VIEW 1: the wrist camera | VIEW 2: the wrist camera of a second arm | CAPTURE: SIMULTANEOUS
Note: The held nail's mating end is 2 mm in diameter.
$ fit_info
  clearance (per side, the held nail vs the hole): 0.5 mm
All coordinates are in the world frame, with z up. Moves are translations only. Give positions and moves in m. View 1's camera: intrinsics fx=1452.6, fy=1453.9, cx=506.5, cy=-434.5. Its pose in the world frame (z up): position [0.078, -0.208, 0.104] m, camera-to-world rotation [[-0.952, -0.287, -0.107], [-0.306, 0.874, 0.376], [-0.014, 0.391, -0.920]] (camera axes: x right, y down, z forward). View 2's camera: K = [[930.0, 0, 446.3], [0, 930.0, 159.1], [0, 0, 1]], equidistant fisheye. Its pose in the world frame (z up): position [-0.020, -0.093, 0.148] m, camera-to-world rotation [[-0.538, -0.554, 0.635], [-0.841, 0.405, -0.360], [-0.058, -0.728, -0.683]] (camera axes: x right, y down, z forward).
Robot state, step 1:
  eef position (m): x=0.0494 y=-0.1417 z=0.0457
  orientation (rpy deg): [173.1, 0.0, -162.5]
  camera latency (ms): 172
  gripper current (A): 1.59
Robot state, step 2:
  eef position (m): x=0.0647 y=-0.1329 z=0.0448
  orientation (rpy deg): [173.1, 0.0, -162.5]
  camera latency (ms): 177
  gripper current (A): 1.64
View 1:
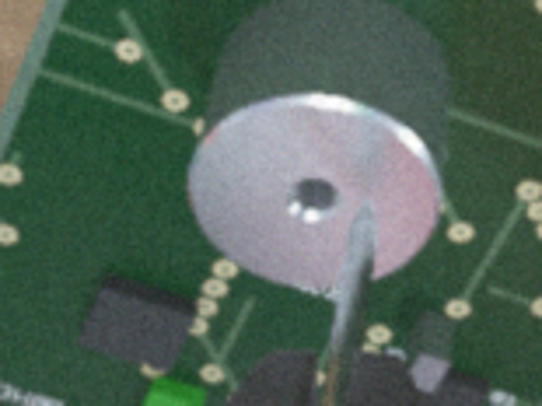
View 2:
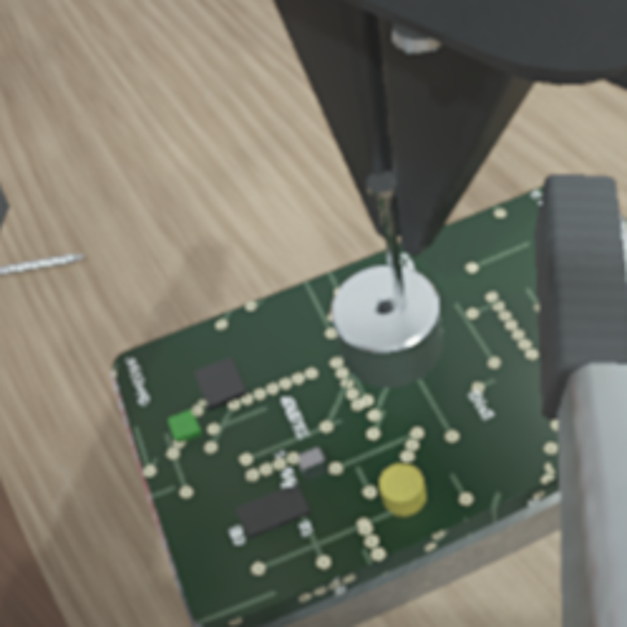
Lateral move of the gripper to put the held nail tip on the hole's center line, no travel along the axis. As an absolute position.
x=0.0681 y=-0.1313 z=0.0448
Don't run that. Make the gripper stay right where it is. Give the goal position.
x=0.0647 y=-0.1329 z=0.0448
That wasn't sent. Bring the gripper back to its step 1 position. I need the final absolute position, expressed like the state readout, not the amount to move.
x=0.0494 y=-0.1417 z=0.0457
